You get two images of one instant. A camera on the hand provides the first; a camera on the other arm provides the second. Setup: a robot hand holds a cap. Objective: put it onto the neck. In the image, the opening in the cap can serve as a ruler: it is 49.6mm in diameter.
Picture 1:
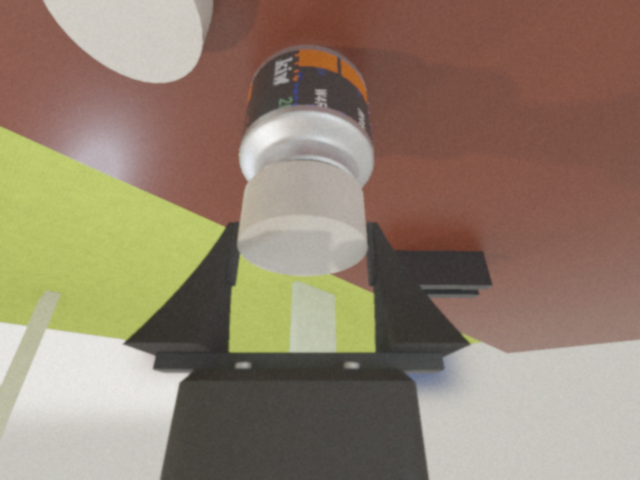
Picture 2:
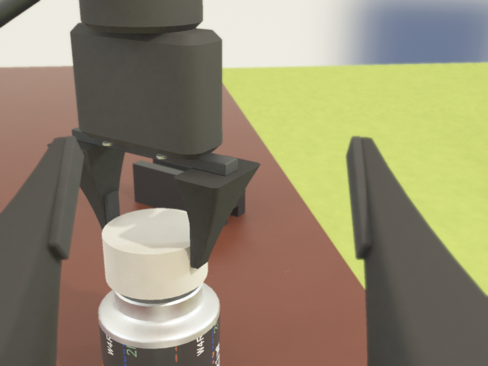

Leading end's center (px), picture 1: (304, 201)
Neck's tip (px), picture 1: (306, 194)
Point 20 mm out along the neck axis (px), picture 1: (305, 230)
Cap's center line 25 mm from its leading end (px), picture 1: (302, 249)
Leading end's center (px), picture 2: (157, 272)
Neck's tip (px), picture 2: (158, 279)
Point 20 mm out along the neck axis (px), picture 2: (156, 247)
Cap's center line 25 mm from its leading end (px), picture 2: (155, 230)
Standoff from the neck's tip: 5.8 mm
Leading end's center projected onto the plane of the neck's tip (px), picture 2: (157, 281)
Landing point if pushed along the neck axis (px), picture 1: (304, 191)
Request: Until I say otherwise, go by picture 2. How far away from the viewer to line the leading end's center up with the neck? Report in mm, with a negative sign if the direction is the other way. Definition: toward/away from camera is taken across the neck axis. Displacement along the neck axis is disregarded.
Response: +1.8
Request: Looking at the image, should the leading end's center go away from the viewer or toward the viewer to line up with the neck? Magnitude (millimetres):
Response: Away, 1.8 mm
